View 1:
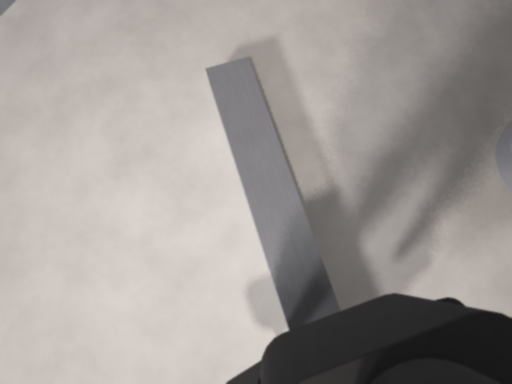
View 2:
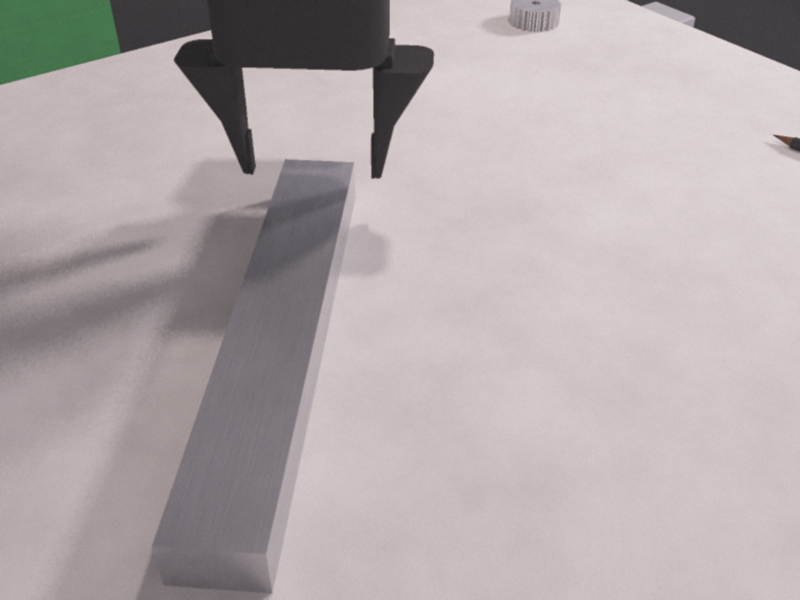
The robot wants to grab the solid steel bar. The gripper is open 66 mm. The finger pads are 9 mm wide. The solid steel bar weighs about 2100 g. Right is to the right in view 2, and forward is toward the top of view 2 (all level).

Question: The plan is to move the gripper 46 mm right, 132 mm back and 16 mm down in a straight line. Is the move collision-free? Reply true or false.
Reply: false
